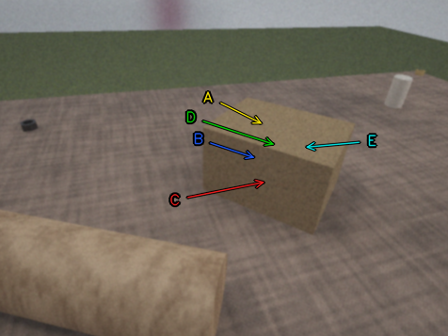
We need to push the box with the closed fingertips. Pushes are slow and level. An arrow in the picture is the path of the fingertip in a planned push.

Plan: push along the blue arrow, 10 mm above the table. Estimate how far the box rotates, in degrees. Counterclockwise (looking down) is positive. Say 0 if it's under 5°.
-8
